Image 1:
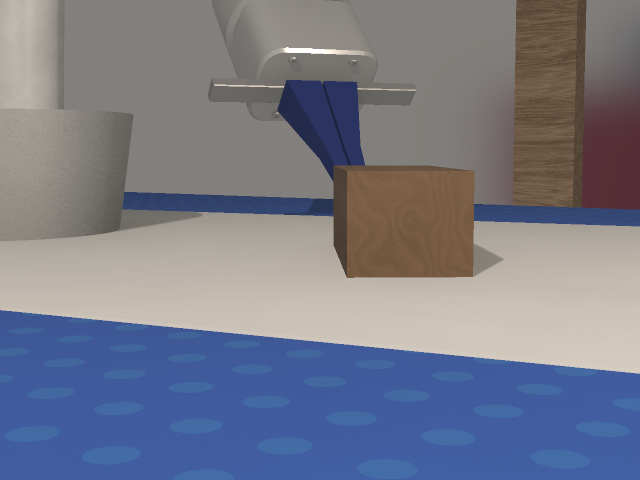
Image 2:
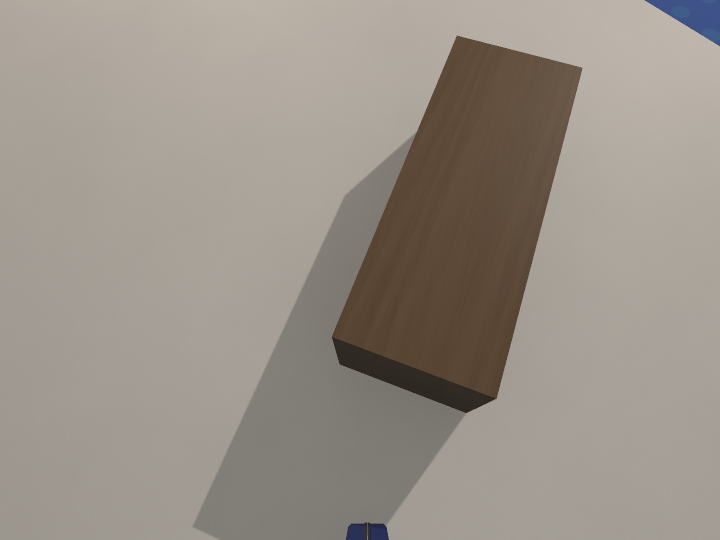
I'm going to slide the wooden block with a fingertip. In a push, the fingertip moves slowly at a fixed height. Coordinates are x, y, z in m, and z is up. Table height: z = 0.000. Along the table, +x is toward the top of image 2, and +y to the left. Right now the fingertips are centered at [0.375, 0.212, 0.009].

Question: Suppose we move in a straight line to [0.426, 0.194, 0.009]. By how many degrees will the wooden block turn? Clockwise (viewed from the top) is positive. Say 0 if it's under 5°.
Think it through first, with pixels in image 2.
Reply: The push goes from [367, 528] to [423, 334].
In image 2, it goes mostly up.
The center of mass is at [461, 215]. Projected to the push's height, it's at [456, 227].
The push's line passes through the center of mass.
Pushing up, through the center of mass, slides it with almost no turn.
Answer: 0

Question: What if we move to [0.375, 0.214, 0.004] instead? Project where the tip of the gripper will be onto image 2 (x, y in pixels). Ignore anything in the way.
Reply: [358, 525]

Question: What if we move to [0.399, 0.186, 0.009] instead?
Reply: [457, 428]
